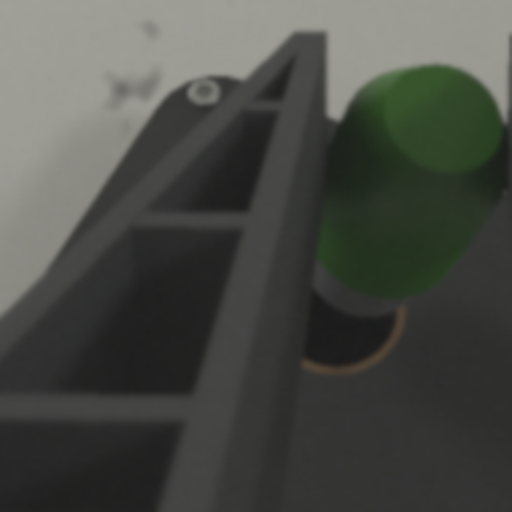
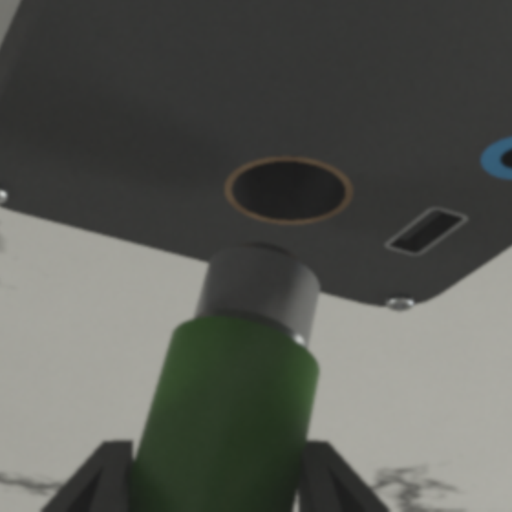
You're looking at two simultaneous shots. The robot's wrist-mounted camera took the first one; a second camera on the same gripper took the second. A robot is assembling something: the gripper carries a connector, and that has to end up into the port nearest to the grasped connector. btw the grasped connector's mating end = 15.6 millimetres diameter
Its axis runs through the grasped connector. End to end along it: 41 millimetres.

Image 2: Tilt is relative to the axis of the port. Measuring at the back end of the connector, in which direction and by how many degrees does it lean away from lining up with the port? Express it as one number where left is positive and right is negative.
+10°
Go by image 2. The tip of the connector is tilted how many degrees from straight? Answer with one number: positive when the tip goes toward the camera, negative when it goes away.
-4°
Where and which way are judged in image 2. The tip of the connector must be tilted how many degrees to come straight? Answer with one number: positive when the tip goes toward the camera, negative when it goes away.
+4°
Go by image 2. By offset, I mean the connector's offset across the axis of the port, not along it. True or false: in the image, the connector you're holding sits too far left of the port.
True
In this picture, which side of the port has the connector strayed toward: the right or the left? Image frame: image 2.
It has strayed toward the left.
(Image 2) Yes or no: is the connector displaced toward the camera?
No
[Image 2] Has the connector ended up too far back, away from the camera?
Yes
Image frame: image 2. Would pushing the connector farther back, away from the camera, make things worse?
Yes
